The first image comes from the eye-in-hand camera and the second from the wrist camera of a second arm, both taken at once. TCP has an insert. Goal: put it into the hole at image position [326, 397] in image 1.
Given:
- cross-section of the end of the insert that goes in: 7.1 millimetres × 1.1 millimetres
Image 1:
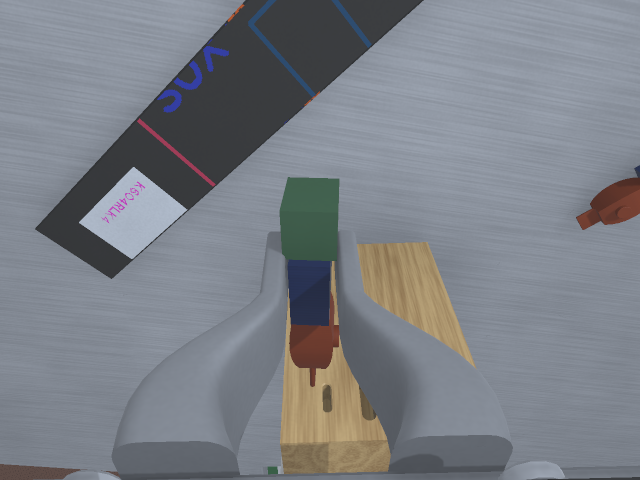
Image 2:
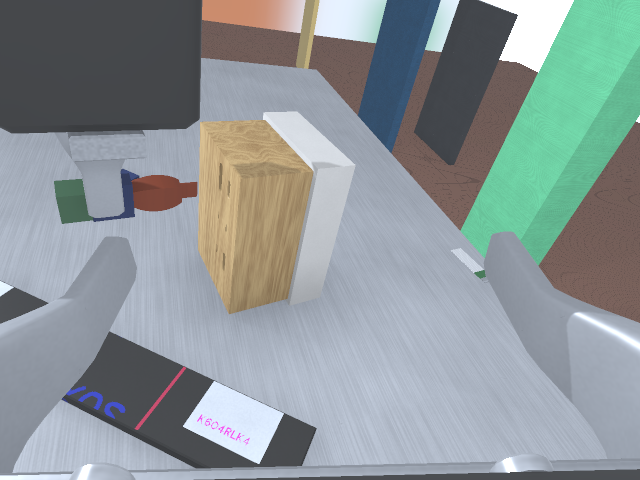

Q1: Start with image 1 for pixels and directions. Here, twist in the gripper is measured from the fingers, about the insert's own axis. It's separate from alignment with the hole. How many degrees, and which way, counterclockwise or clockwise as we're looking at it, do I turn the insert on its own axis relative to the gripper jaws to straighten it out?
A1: 4 degrees counterclockwise

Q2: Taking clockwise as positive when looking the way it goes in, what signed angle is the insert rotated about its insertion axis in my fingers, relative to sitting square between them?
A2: 4°

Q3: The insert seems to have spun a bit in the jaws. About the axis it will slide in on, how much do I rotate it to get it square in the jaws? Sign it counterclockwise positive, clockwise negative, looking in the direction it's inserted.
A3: 4°

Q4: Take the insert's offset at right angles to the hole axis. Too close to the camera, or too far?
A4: Too close.

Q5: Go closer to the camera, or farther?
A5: Farther.

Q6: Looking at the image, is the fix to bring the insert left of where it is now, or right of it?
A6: The fix is to bring it right.

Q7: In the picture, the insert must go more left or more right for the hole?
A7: More right

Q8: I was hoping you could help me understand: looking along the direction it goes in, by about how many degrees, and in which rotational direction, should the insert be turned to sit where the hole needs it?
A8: 4° counterclockwise

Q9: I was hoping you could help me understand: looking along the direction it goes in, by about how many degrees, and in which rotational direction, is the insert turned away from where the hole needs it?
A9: 4° clockwise
